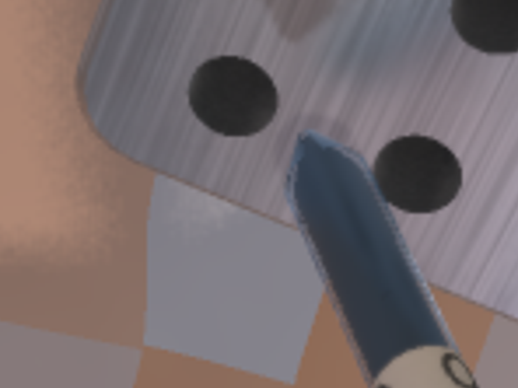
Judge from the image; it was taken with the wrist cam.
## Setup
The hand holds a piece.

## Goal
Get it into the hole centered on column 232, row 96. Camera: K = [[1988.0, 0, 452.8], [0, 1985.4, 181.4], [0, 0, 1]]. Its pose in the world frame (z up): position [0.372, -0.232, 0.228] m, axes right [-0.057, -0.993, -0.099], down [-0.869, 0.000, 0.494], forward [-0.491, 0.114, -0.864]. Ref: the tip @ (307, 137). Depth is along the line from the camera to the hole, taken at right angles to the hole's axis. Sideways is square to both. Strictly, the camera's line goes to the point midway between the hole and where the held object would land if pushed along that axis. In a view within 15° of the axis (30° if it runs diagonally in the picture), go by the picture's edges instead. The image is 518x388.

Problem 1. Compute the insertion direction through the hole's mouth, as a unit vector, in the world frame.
[0.00, 0.00, -1.00]
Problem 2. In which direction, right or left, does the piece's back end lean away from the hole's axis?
right
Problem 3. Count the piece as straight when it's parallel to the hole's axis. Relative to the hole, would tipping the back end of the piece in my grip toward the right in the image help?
No
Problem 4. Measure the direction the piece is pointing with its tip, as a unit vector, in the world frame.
[0.15, 0.40, -0.90]
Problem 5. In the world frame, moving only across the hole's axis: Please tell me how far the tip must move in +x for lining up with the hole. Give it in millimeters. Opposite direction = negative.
1
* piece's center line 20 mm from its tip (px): (363, 261)
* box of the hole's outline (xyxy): [187, 55, 278, 136]
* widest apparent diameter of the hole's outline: 92 px
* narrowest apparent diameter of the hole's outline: 79 px
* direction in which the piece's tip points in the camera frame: [-0.31, -0.58, 0.75]
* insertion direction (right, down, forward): [0.10, -0.49, 0.86]
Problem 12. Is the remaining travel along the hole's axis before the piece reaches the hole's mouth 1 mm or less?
no
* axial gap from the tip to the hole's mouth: 8 mm
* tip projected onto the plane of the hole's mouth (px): (319, 101)
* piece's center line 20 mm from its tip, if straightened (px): (271, 243)
